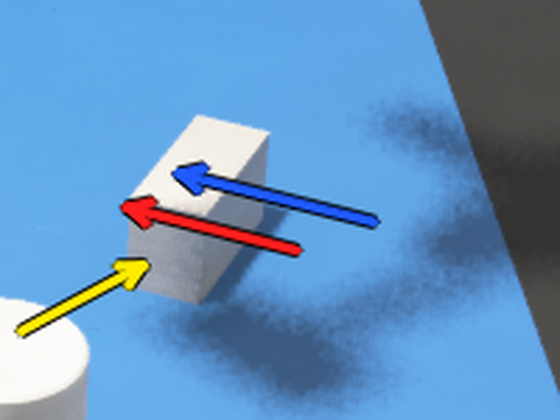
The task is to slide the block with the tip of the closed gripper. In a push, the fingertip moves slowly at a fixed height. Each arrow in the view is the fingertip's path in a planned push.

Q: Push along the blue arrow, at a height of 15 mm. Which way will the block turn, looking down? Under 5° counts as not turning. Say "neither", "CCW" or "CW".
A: CCW
